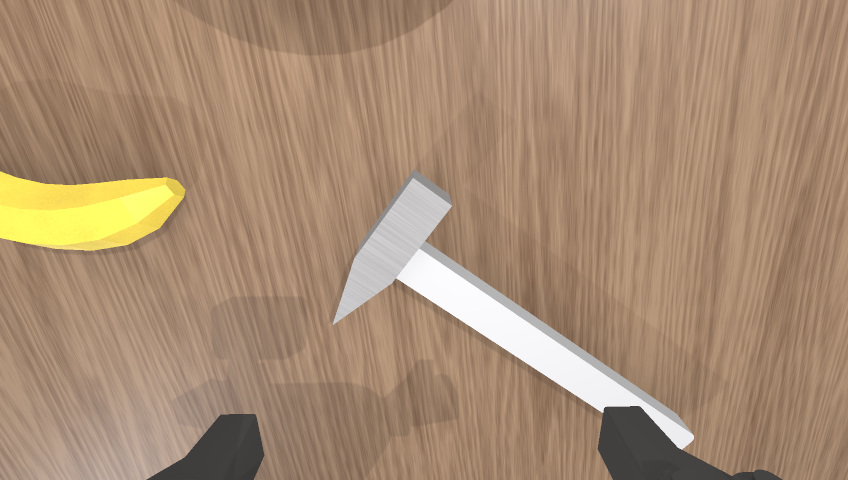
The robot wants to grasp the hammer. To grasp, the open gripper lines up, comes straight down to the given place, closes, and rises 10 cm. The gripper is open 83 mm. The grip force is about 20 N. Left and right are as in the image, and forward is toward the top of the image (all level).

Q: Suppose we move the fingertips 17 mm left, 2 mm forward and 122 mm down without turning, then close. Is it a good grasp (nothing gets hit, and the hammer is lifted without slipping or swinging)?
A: Yes.

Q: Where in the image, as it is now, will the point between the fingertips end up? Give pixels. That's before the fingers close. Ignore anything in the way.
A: [394, 247]

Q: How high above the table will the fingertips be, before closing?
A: 7 mm
